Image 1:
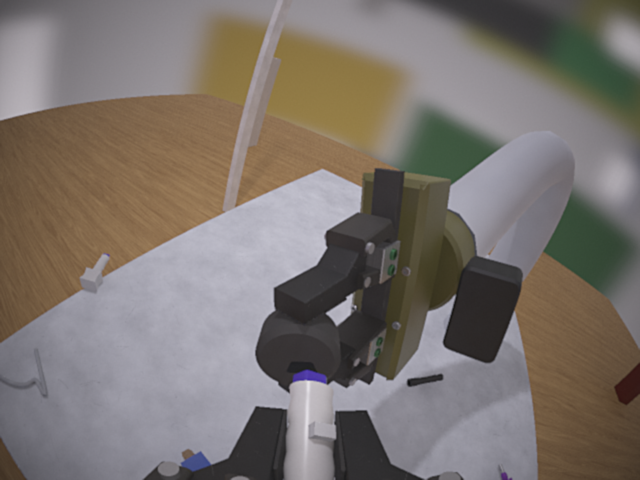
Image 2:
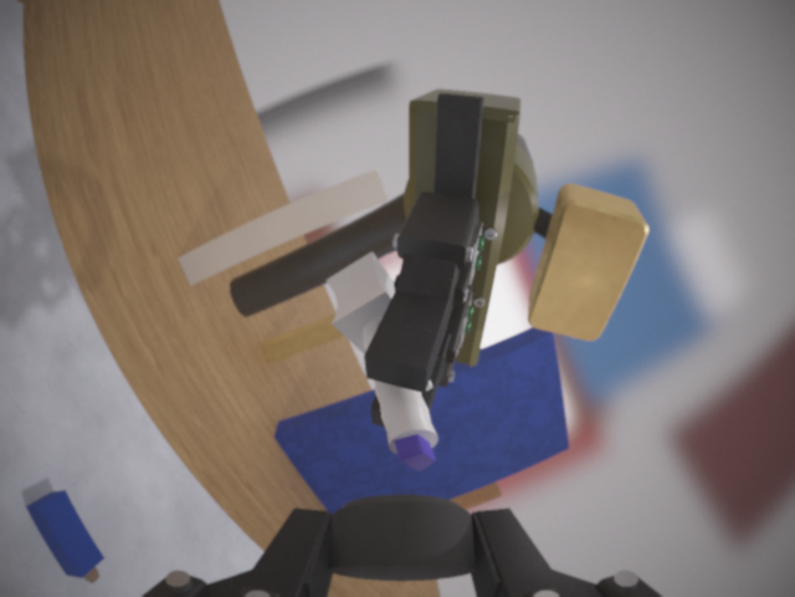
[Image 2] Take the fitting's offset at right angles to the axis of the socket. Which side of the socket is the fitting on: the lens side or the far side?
the lens side
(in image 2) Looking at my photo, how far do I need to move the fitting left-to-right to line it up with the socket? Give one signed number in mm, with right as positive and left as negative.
-7.0 mm
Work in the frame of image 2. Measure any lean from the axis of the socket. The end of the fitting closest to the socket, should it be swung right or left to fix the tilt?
It should be swung left.
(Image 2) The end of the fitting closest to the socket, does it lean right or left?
It leans right.
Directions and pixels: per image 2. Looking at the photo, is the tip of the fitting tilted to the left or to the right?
To the right.
